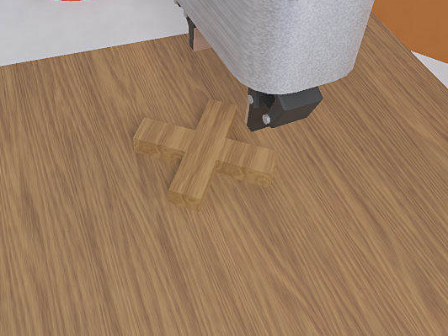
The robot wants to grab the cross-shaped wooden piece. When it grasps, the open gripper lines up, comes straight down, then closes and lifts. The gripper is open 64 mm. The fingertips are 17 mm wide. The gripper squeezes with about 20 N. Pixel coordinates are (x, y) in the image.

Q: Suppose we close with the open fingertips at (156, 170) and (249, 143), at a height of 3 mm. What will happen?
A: It's held firmly, and lifts cleanly.
